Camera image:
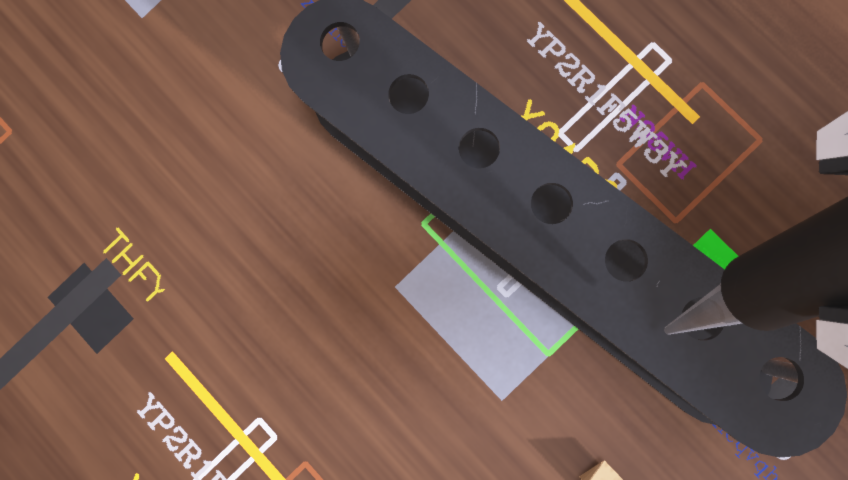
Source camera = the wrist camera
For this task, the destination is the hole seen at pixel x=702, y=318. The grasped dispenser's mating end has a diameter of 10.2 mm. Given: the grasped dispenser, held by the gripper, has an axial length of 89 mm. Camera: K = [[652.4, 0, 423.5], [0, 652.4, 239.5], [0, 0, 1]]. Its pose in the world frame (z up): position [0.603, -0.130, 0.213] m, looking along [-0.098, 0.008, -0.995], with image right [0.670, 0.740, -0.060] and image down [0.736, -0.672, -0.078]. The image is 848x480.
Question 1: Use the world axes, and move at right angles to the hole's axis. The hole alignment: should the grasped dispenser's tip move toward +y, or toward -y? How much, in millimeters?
+y, 10 mm
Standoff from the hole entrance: 10 mm

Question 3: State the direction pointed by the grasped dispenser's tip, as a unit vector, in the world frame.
[0.09, -0.24, -0.97]
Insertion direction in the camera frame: [0.06, 0.08, 1.00]

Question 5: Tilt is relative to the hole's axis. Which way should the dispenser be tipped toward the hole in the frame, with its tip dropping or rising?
rising

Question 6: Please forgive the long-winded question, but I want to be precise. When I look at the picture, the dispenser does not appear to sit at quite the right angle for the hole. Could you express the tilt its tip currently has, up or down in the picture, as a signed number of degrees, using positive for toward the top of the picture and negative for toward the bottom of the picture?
-14.3°

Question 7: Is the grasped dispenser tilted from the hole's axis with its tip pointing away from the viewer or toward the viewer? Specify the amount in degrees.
Toward, 4.8°

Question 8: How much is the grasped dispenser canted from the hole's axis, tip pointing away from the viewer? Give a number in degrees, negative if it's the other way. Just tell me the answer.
-4.8
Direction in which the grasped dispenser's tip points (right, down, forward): [-0.06, 0.31, 0.95]

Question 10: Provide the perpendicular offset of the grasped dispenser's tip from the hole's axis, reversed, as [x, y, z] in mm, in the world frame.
[6.2, 10.3, 0.0]
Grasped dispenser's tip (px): (668, 330)
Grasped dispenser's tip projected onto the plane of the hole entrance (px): (655, 327)

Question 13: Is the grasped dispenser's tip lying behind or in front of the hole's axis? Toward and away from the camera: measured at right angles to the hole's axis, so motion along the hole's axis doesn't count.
In front

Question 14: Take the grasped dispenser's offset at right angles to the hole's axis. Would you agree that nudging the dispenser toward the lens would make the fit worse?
Yes
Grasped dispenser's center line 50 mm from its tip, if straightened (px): (763, 348)
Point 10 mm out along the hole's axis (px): (718, 320)
